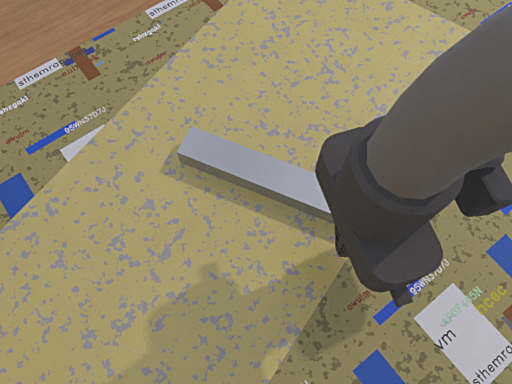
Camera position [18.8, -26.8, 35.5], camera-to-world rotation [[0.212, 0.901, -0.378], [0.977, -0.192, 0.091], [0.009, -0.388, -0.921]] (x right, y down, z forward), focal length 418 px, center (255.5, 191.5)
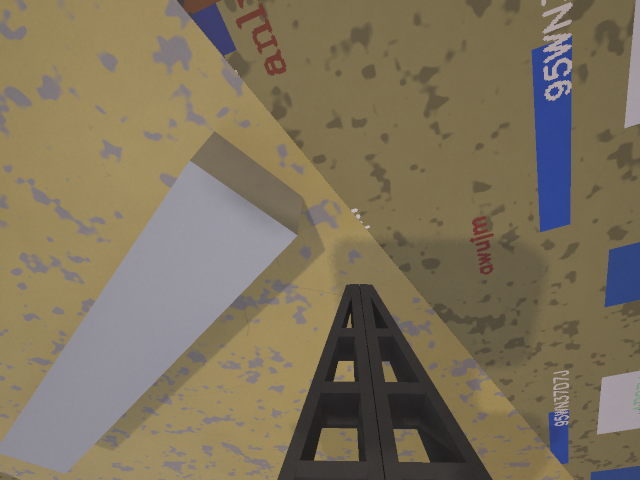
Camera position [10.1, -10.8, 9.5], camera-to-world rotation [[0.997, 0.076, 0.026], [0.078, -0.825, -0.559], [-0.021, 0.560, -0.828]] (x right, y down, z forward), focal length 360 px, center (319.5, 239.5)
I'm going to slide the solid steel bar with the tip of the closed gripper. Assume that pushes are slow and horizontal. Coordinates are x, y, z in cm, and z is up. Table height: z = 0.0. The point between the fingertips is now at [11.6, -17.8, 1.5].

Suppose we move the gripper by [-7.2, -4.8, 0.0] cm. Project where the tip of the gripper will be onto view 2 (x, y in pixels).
[142, 374]

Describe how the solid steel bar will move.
It slides along with almost no turn.

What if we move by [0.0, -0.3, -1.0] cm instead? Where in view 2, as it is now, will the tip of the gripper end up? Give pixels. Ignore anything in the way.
[355, 274]

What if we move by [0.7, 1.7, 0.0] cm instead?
[395, 242]
